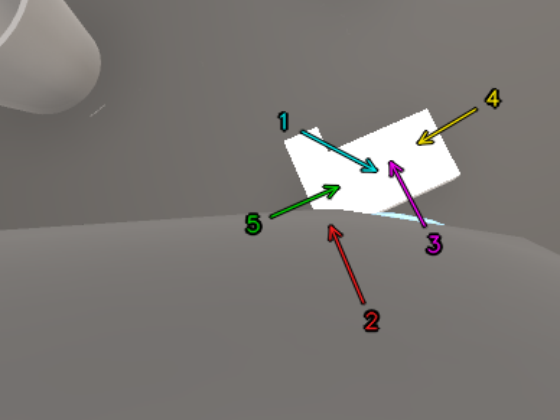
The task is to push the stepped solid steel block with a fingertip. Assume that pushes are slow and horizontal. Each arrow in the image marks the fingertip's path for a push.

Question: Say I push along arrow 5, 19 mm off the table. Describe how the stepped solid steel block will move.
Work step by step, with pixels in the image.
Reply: The push goes from (271, 216) to (337, 187).
In the image, it goes mostly right.
The center of mass is at (358, 177).
The push's line passes through the center of mass.
Pushing right, through the center of mass, slides it with almost no turn.
Answer: It slides along with almost no turn.
